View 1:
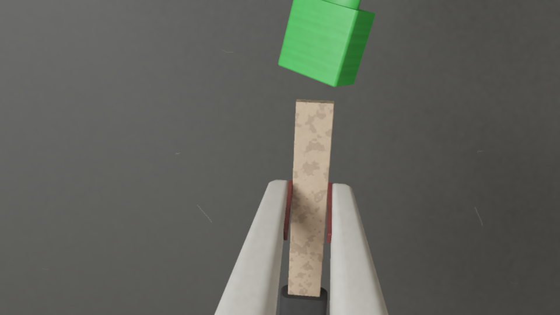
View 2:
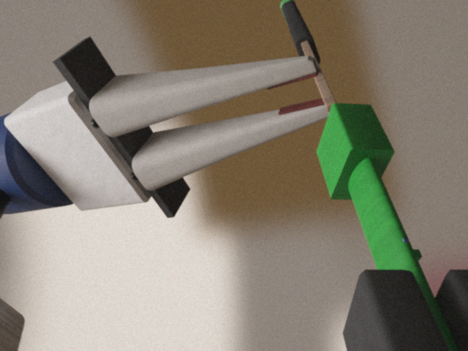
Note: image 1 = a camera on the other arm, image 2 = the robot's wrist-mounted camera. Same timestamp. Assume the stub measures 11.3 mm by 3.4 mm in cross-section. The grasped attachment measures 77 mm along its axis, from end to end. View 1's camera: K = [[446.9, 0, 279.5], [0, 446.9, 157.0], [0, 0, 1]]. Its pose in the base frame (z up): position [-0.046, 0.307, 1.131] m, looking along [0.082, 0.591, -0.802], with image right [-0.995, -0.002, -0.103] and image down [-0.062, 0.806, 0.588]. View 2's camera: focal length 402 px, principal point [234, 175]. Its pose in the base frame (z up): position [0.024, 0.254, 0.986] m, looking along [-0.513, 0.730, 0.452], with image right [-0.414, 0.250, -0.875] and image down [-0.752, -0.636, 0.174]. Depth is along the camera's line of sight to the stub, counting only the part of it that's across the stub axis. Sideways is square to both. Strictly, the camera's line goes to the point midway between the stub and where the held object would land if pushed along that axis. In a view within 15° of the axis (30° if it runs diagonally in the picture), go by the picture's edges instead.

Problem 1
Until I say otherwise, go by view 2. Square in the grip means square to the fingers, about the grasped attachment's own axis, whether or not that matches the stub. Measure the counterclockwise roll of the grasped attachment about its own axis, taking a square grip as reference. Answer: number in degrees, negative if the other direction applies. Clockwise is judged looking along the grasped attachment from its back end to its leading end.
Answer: -5
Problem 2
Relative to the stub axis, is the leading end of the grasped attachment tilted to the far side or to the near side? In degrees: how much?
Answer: 12° to the near side
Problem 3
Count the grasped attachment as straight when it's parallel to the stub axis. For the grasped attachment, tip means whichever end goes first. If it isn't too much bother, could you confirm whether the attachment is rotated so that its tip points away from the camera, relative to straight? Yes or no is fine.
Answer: No
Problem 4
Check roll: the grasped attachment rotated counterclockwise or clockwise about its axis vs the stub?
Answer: clockwise
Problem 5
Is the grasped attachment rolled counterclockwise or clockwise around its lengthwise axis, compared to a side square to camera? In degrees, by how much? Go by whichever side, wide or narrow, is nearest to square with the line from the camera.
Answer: 32° clockwise
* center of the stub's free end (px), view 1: [315, 101]
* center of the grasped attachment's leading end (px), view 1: [315, 74]
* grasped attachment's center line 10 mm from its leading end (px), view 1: [325, 40]
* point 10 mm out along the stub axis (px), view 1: [317, 67]
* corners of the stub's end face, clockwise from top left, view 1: [296, 99], [334, 101], [334, 103], [296, 101]
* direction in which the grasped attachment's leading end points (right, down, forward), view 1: [-0.24, 0.89, 0.38]
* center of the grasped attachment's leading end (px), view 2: [342, 129]
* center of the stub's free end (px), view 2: [336, 119]
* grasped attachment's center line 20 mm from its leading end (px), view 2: [360, 174]
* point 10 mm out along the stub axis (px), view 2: [343, 133]
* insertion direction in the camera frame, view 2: [0.01, -0.57, 0.82]
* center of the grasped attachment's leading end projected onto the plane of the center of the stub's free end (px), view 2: [337, 118]
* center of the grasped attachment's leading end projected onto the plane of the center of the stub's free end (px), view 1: [314, 101]
